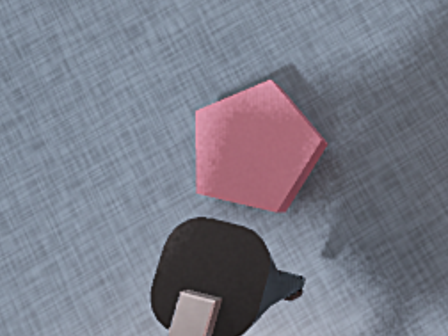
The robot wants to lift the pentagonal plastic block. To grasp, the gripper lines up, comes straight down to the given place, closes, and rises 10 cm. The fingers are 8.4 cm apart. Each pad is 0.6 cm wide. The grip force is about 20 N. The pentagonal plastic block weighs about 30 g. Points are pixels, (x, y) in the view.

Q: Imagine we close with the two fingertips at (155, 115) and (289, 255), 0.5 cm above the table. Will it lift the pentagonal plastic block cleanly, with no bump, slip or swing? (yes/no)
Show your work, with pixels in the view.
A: Way in: clear.
The fingers overlap it by 1.2 cm from their tips.
They meet a corner or a slope.
That's too steep for friction to hold.
Answer: no
